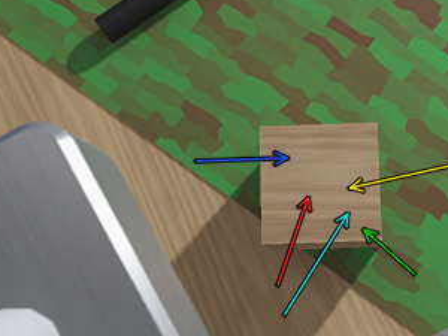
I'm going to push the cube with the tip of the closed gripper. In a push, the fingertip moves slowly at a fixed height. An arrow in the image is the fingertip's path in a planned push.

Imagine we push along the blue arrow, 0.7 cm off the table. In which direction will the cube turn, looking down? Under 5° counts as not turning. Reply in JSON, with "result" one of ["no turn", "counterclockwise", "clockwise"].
{"result": "clockwise"}
